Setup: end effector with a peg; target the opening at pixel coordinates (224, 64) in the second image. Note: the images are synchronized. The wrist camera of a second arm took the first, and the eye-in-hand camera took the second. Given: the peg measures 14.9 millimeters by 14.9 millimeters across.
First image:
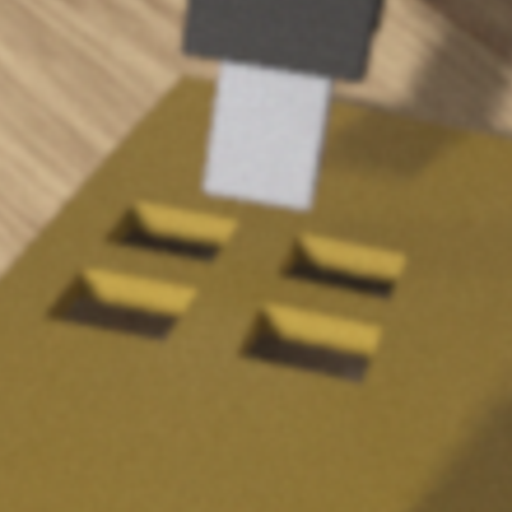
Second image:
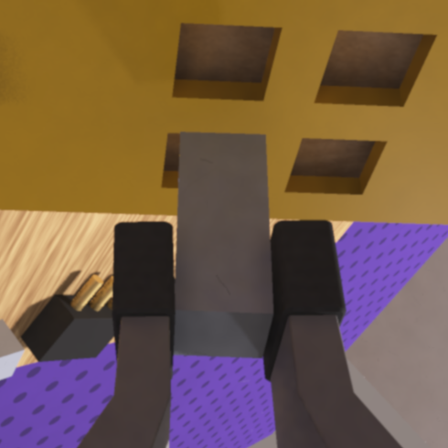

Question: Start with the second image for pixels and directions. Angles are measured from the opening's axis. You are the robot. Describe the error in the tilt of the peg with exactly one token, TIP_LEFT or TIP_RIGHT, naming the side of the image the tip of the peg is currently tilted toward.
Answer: TIP_RIGHT

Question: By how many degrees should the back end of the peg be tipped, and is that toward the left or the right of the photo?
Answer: 3°, toward the right.

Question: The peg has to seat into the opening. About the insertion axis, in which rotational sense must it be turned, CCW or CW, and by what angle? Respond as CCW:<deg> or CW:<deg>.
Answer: CW:4

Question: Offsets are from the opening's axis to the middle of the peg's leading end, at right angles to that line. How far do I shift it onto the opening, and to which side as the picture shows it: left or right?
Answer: 2.1 mm to the right

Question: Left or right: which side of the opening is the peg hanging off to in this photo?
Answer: left

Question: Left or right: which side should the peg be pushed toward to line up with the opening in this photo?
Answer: right

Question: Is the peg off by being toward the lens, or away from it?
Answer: Away from the lens, 13.3 mm.

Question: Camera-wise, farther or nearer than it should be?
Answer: Farther
